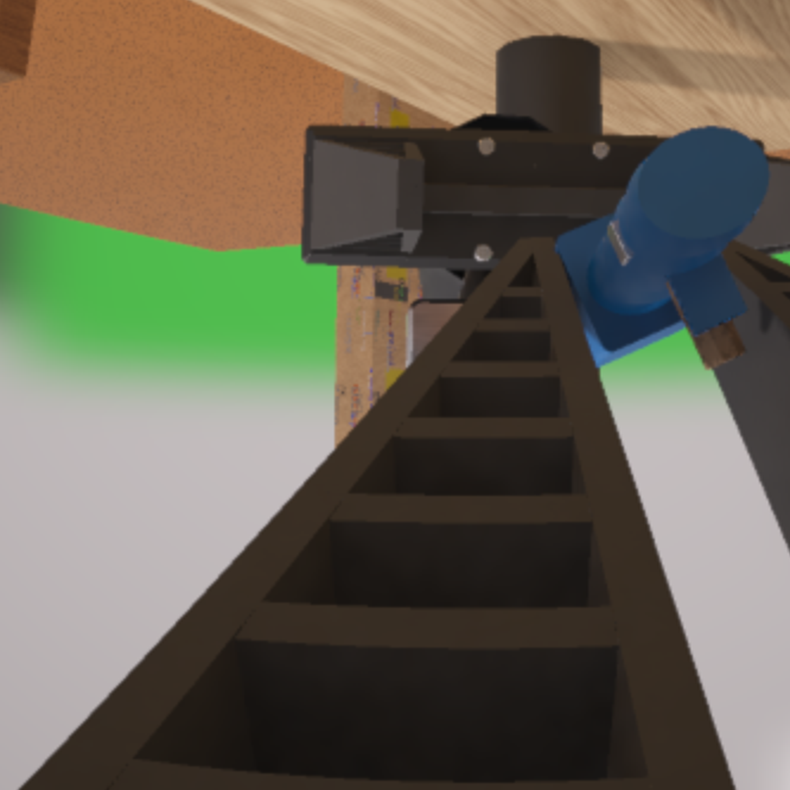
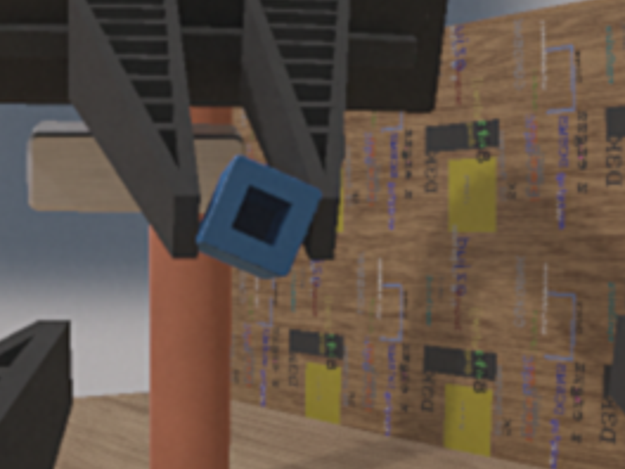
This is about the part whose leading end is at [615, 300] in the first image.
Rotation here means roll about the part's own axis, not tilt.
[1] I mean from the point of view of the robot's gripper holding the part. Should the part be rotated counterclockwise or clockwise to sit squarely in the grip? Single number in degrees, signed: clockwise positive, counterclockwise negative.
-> 23
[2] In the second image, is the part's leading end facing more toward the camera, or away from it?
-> Toward
